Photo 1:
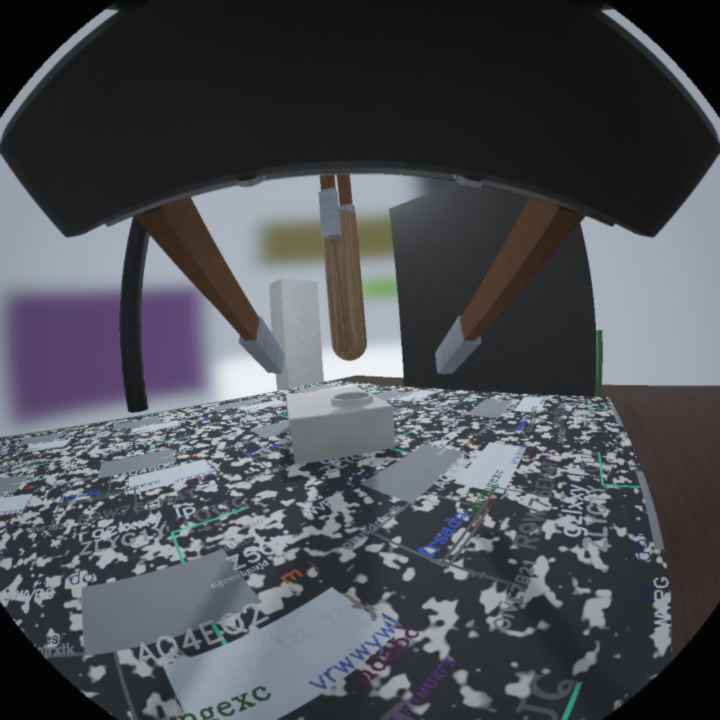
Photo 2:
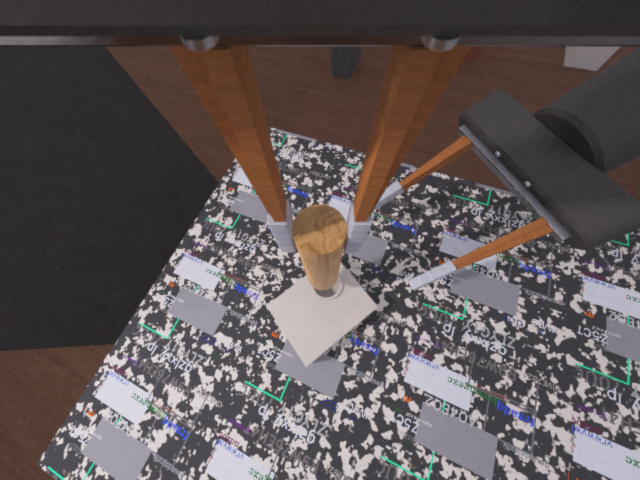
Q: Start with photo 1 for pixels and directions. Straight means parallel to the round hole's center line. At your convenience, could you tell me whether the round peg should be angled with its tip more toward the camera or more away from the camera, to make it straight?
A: Toward

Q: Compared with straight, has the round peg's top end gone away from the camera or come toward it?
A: Toward

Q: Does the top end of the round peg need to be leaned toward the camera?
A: No

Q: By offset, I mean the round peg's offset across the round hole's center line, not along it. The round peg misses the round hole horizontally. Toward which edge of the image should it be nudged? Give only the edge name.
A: left

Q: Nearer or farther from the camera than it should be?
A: farther
